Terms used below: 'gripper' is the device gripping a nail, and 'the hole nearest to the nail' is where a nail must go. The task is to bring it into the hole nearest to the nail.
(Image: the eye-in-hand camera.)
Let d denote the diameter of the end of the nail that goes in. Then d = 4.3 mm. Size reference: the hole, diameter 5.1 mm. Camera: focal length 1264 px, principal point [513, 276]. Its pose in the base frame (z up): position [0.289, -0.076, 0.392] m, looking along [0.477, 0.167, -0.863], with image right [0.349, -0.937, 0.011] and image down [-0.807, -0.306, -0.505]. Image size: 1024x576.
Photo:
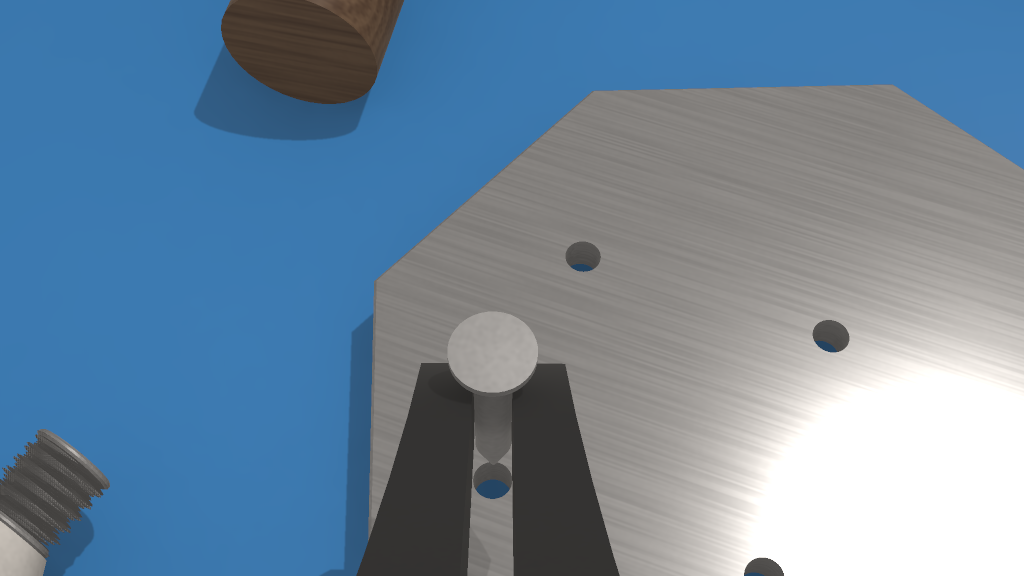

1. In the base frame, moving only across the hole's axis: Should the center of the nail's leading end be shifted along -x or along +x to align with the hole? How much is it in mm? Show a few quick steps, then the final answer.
Move right ≈ -0.1 mm, along [0.36, -0.93, 0.00]
Move to the far side ≈ 0.7 mm, along [0.93, 0.36, 0.00]
x: -0.1 × 0.36 + 0.7 × 0.93 = 0.6 mm
Final answer: 0.6 mm +x

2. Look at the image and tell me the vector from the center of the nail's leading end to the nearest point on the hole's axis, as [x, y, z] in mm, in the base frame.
[0.6, 0.4, 0.0]

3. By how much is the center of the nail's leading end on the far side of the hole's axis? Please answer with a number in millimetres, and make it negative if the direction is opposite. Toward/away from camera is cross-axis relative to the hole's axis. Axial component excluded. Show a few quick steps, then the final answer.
Tip at [493, 462], hole at [492, 480]
Gap along the axis ≈ 7.9 mm
Pushed straight in, it lands at [493, 485]
Its miss has a component of 5.2 px to the near side
Scale that way ≈ 7.29 px/mm
Offset = 5.2 / 7.29 = 0.7 mm
Final answer: -0.7

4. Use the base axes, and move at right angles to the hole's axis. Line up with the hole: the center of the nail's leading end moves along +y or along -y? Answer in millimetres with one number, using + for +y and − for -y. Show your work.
Move right ≈ -0.1 mm, along [0.36, -0.93, 0.00]
Move to the far side ≈ 0.7 mm, along [0.93, 0.36, 0.00]
y: -0.1 × -0.93 + 0.7 × 0.36 = 0.3 mm
Final answer: 0.3

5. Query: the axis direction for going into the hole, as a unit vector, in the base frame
[0.00, 0.00, -1.00]

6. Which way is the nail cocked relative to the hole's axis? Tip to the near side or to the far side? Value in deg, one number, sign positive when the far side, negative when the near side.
0

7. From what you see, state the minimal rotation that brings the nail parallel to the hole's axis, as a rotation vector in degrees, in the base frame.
[0, 0, 0]
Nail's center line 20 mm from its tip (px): [493, 393]
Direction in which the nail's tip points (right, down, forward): [-0.01, 0.51, 0.86]
